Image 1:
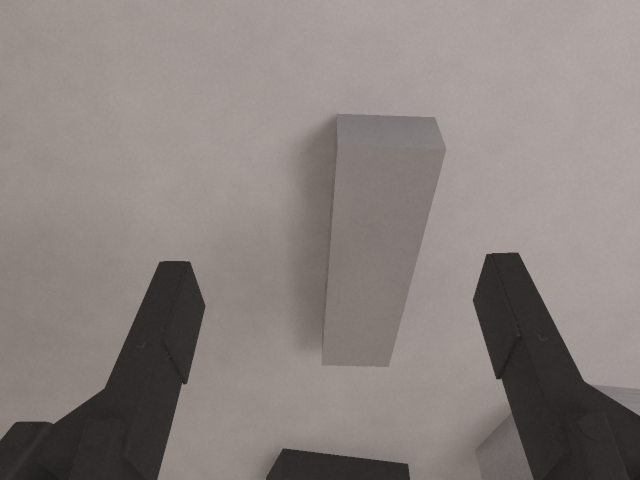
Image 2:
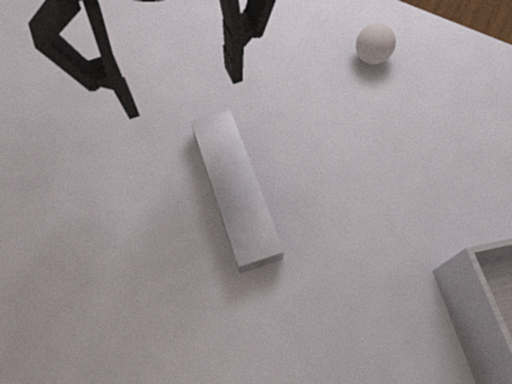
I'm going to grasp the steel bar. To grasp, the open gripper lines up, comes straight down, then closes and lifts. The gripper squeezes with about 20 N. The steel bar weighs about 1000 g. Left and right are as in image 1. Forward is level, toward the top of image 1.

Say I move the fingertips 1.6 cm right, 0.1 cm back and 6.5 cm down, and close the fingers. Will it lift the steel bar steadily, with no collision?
No
